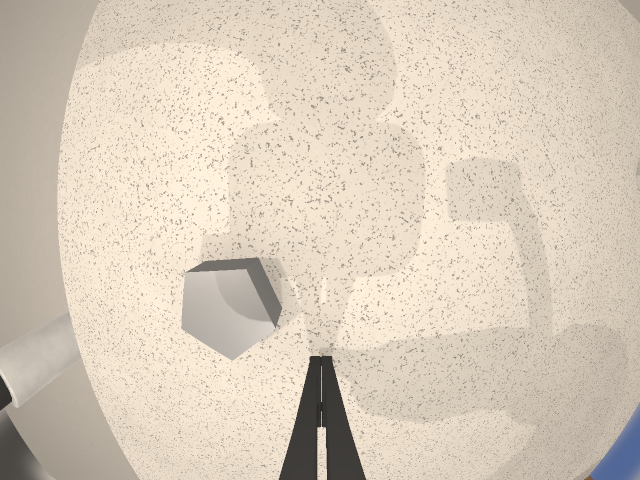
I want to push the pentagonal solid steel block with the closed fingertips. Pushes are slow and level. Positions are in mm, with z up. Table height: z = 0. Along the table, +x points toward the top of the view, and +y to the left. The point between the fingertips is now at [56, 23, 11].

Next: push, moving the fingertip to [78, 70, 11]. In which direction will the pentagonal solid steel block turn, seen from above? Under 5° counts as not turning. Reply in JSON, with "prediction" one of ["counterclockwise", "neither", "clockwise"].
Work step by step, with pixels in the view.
The push goes from [321, 367] to [235, 331].
In the view, it goes mostly left.
The center of mass is at [229, 304].
The push's line passes below the center of mass.
Pushing left, below the center of mass, turns it clockwise.
Answer: {"prediction": "clockwise"}
